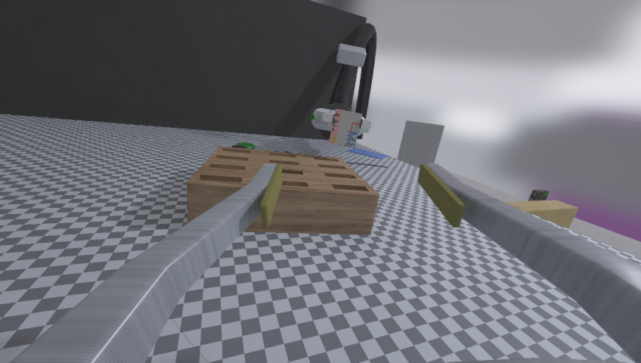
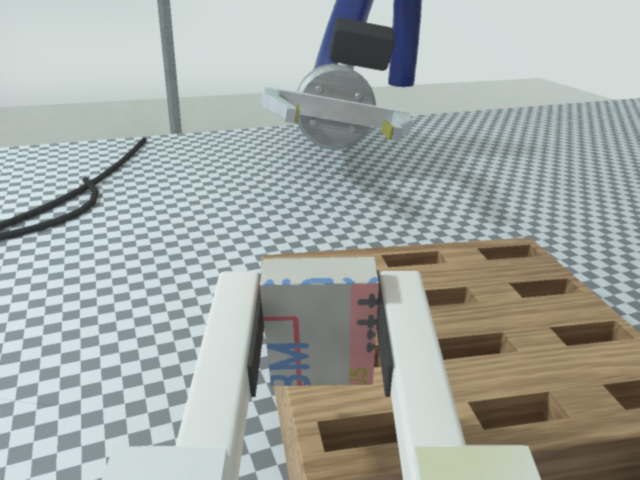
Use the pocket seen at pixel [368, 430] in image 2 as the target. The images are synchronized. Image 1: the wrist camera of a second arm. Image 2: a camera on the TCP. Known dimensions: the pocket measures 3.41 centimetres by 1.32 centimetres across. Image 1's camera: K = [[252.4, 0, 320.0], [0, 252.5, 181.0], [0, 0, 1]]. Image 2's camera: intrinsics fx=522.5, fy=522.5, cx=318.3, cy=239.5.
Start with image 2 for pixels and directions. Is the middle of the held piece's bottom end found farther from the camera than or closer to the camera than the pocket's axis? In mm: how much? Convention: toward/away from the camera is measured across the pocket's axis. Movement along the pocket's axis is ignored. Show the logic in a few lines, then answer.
Image 2: bottom at [321, 371], pocket at [368, 430]
Image 1: bottom at [341, 145], pocket at [325, 159]
Let g be the gap along the axis, d the offset away from image 2's camera, and s the offset to the right in image 2
s ≈ -17.6 mm
In image 2 it looks 15.9 mm out along the axis: 0.67 g + 0.74 d + 0.05 s = 15.9
In image 1 it looks 20.8 mm out along the axis: 0.98 g - 0.22 d + 0.01 s = 20.8
Solving: g = 22.0 mm, d = 2.7 mm
Answer: farther, 2.7 mm
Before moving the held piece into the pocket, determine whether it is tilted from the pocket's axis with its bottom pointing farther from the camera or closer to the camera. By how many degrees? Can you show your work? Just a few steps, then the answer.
Bottom at [321, 371]
30 mm back along its center line: [320, 303]
If it were straight, that would be at [325, 297]
The difference has a component of 6.1 px closer to the camera
At about 1.92 px/mm, that's 6.1 / 1.92 = 3.2 mm
Its back end leans asin(3.2 / 30) = 6° that way, so its bottom points farther from the camera
Answer: farther, 6°
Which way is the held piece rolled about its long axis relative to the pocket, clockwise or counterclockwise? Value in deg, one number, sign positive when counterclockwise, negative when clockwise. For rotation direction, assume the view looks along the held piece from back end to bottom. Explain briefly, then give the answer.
Across its bottom, its midline runs from [272, 372] to [371, 370]
Matched to the pocket, that would run from [272, 379] to [369, 363]
So it's rolled about 11° clockwise
Answer: -11
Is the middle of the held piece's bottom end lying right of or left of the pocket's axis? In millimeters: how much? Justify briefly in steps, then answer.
Bottom at [321, 371], pocket at [368, 430]
Gap along the axis ≈ 22.1 mm
Pushed straight in, it lands at [319, 418]
Its miss has a component of 50.1 px left
Scale that way ≈ 2.85 px/mm
Offset = 50.1 / 2.85 = 17.6 mm
Answer: left, 17.6 mm
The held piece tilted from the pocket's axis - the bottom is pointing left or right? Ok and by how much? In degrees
right, 3°
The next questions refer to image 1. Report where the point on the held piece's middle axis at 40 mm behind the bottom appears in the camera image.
[348, 113]
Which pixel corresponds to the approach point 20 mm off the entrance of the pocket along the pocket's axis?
[328, 144]
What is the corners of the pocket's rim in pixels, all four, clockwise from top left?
[312, 156], [336, 159], [339, 161], [314, 159]
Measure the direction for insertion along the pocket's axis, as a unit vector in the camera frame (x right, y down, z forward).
[-0.14, 0.94, 0.30]
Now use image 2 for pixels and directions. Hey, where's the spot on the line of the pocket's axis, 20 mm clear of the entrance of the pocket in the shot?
[373, 387]
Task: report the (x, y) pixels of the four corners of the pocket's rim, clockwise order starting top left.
[316, 421], [408, 409], [421, 438], [324, 452]
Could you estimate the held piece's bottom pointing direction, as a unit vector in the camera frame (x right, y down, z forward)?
[0.02, 0.82, 0.57]
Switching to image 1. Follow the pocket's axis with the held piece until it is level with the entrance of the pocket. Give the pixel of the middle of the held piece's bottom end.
[338, 161]
